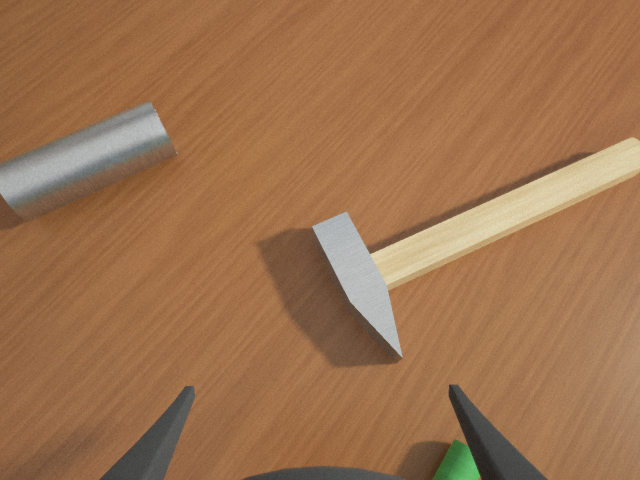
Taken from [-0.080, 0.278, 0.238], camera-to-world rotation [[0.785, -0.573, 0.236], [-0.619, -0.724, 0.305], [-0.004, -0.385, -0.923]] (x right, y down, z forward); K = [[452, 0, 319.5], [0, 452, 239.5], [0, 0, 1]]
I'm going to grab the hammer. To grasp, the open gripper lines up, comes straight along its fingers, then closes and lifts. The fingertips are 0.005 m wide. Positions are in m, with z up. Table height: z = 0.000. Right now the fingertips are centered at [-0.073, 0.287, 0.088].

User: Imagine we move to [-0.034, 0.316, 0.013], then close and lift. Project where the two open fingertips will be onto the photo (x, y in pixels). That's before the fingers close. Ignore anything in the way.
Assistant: [268, 304] and [425, 303]

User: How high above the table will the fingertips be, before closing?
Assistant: 0.013 m

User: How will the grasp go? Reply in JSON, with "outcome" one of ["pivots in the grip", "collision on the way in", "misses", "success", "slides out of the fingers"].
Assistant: {"outcome": "success"}
